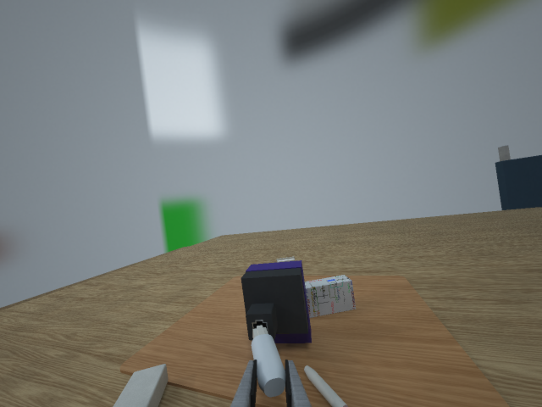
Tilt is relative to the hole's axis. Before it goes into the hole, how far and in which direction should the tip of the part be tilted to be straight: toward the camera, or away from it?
11.4° toward the camera

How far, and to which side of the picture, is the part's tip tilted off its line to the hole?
20.9° to the left

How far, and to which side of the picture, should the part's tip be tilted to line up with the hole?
20.9° to the right

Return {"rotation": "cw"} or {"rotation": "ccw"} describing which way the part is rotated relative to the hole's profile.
{"rotation": "cw"}

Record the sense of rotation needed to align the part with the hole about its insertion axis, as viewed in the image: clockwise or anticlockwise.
anticlockwise

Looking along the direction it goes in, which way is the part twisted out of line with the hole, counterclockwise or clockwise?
It's twisted 7.8° clockwise out of line.
